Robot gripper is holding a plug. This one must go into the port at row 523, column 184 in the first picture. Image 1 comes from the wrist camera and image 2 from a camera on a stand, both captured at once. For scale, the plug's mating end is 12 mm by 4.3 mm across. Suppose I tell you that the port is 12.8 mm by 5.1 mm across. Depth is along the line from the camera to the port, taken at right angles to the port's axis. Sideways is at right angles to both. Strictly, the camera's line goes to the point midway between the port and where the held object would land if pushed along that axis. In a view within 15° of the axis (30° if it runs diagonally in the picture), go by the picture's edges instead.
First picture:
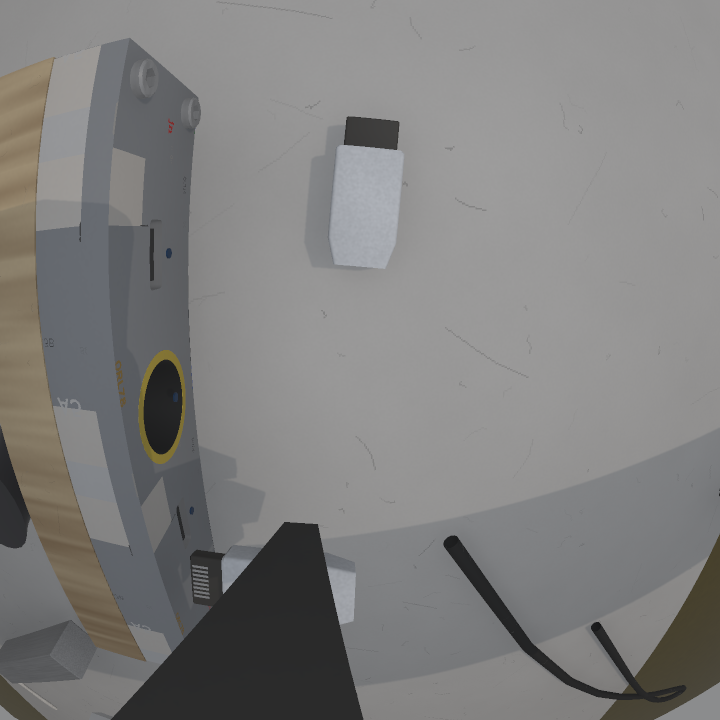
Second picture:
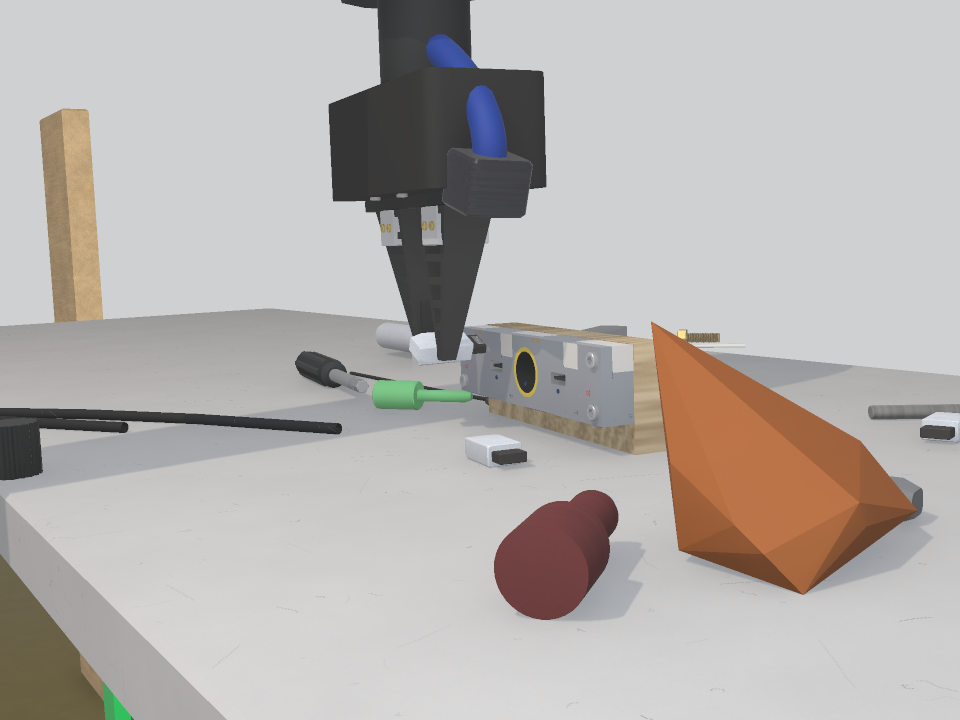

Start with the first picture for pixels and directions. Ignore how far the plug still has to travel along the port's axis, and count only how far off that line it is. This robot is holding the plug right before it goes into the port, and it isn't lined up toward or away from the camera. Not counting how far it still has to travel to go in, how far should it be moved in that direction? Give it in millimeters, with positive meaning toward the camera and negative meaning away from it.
-3 mm
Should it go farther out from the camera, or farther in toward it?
Farther out from the camera, 3 mm.
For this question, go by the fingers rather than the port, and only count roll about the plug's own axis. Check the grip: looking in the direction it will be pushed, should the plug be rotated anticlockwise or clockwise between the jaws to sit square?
It should be rotated anticlockwise between the jaws.
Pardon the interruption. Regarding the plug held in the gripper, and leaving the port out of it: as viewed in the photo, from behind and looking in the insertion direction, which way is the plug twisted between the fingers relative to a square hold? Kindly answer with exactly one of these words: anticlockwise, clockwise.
clockwise
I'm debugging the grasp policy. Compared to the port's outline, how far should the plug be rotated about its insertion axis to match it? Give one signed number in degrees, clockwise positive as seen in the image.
-22.6°
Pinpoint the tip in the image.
[194, 576]
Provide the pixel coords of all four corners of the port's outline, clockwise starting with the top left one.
[183, 495], [191, 537], [185, 550], [175, 508]
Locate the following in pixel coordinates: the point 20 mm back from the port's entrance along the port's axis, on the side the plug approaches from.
[267, 534]
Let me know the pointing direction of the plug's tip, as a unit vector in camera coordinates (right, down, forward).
[-1.00, -0.05, -0.05]
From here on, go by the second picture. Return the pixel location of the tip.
[481, 343]
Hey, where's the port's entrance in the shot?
[496, 366]
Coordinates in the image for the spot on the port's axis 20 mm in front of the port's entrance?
[458, 369]
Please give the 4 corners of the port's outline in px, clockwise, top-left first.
[490, 359], [502, 362], [502, 372], [490, 370]
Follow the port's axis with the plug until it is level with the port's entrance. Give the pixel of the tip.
[490, 343]
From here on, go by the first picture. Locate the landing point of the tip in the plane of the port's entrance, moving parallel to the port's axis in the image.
[174, 573]
